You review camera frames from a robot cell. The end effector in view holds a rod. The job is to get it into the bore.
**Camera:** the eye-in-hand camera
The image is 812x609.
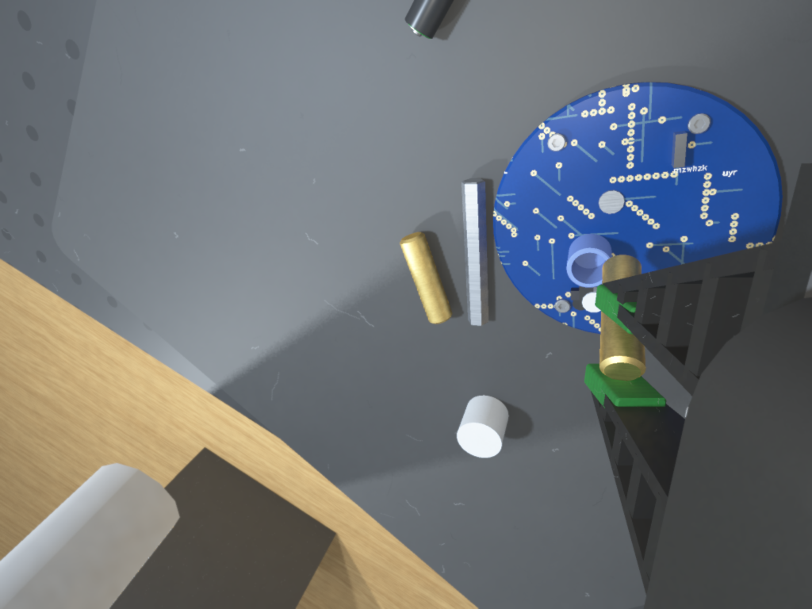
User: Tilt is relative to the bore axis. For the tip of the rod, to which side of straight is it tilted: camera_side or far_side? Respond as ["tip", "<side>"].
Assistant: ["tip", "camera_side"]
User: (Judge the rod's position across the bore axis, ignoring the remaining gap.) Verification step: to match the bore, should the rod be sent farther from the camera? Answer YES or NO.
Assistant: YES
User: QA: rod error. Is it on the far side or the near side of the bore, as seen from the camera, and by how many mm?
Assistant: Near side, 4 mm
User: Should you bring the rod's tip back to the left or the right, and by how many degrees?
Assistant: The left, 2°
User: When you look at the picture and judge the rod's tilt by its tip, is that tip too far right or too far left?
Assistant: The tip is too far right.
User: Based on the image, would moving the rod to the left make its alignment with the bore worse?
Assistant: No
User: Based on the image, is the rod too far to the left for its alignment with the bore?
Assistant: No
